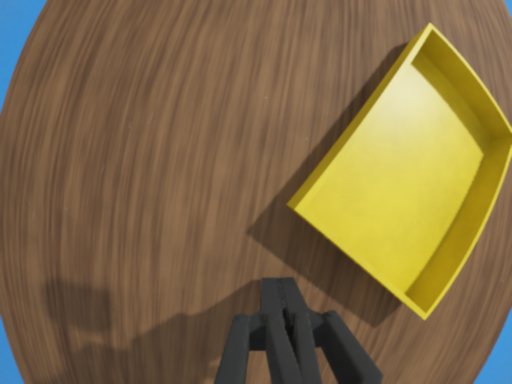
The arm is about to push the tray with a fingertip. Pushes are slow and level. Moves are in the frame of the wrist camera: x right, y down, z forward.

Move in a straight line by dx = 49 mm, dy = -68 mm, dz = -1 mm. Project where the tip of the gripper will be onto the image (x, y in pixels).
(353, 184)

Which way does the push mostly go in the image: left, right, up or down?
up

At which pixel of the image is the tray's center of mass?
(429, 163)

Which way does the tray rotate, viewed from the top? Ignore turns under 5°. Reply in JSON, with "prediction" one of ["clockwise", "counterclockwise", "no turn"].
{"prediction": "clockwise"}
